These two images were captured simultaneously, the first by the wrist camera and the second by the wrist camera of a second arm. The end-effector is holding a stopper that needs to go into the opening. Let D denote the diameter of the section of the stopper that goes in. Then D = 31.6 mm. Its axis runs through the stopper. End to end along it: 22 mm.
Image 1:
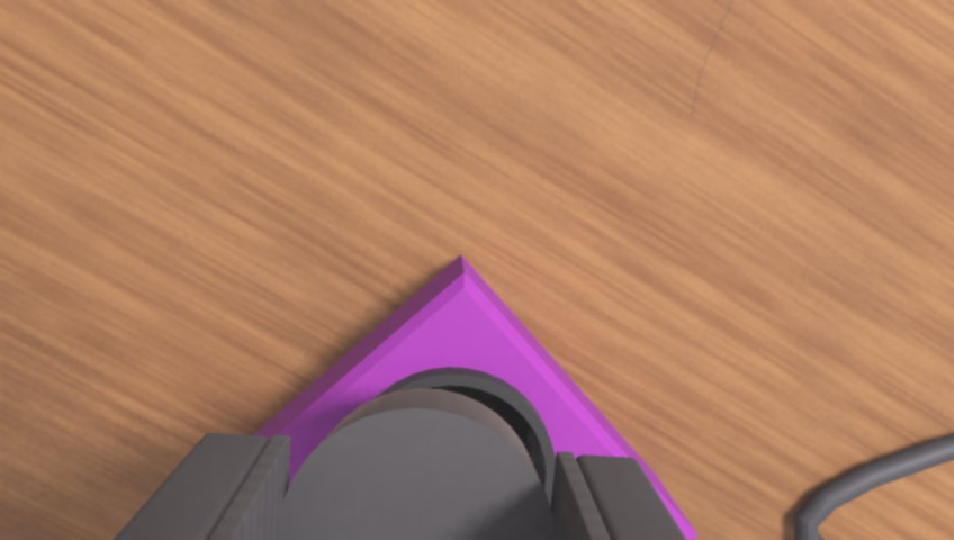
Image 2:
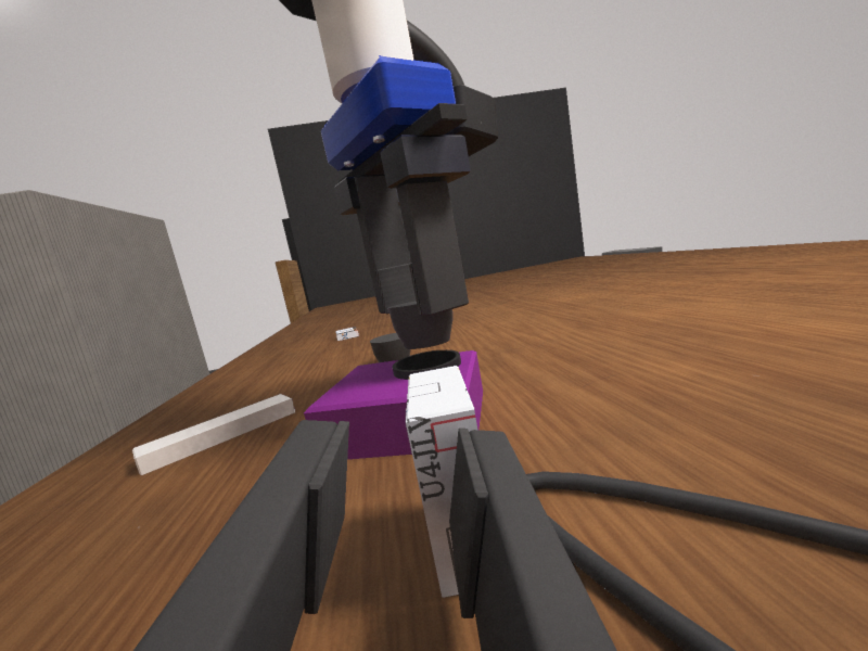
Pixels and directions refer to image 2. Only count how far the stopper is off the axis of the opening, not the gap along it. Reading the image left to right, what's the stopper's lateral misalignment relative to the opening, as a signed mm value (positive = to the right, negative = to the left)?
+2.3 mm
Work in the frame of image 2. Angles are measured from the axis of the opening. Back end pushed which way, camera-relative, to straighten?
Toward the camera.
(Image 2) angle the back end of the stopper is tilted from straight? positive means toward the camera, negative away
-3°
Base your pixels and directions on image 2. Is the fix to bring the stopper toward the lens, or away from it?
Toward the lens, 5.8 mm.
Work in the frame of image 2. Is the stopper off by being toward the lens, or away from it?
Away from the lens, 5.8 mm.
